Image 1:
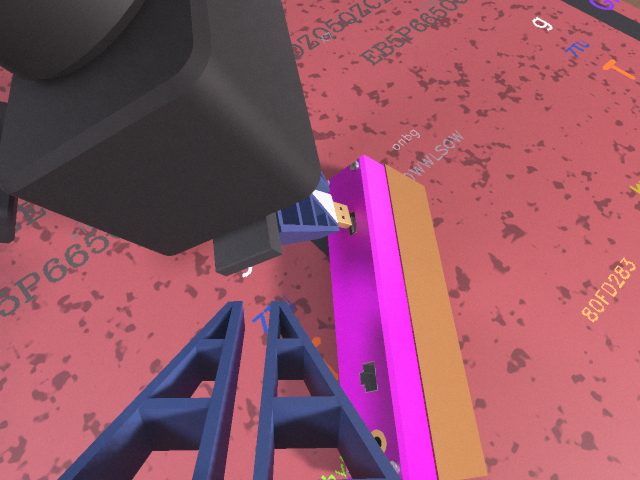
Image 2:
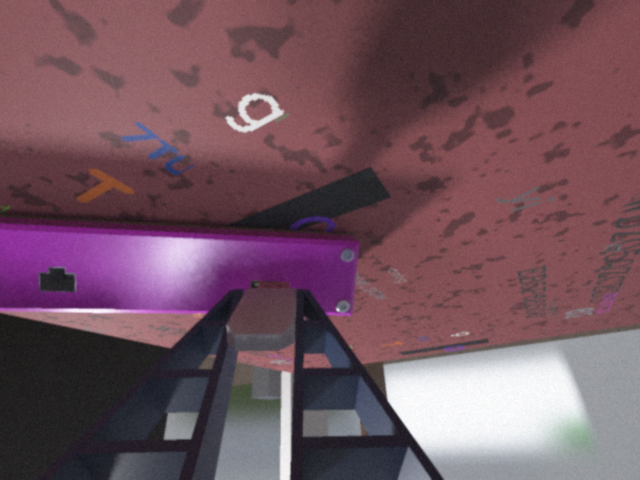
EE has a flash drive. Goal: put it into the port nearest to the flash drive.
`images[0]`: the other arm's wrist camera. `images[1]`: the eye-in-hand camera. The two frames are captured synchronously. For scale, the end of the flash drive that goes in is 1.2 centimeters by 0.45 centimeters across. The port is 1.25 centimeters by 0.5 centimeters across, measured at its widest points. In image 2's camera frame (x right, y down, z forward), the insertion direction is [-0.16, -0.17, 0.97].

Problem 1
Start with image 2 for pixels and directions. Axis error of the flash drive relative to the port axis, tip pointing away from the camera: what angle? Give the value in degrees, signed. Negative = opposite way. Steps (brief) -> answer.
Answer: Tip at (274, 287)
50 mm back along its center line: (258, 342)
If it were straight, that would be at (279, 344)
The difference has a component of 3.3 px towards the camera
At about 3.5 px/mm, that's 3.3 / 3.5 = 0.9 mm
Its rear end leans asin(0.9 / 50) = 1° that way, so its tip points away from the camera
Answer: +1
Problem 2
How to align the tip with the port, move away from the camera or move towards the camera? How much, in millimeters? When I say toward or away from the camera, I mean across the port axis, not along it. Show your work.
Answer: Image 2: tip at (274, 287), port at (266, 287)
Image 1: tip at (346, 217), port at (352, 223)
Let g be the gap along the axis, d the offset away from image 2's camera, and s the offset to the right in image 2
s ≈ 3.5 mm
In image 2 it looks 0.0 mm out along the axis: 0.3 g + 0.95 d - 0.04 s = 0.0
In image 1 it looks 3.8 mm out along the axis: 0.76 g - 0.45 d + 0.47 s = 3.8
Solving: g = 2.5 mm, d = -0.6 mm
Answer: 0.6 mm away
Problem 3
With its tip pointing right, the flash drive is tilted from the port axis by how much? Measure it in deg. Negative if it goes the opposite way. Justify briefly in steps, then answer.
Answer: Tip at (274, 287)
50 mm back along its center line: (258, 342)
If it were straight, that would be at (279, 344)
The difference has a component of 21.6 px left
At about 3.81 px/mm, that's 21.6 / 3.81 = 5.7 mm
Its rear end leans asin(5.7 / 50) = 7° that way, so its tip points right
Answer: +7
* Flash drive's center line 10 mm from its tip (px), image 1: (333, 213)
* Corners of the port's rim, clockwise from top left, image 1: (347, 215), (354, 211), (356, 231), (350, 235)
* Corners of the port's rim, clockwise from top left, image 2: (251, 281), (281, 282), (281, 293), (250, 292)
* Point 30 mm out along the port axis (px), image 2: (266, 315)
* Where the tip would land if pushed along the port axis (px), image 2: (274, 285)
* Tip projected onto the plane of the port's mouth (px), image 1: (350, 218)
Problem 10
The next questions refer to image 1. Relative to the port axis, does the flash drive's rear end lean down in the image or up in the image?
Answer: Down
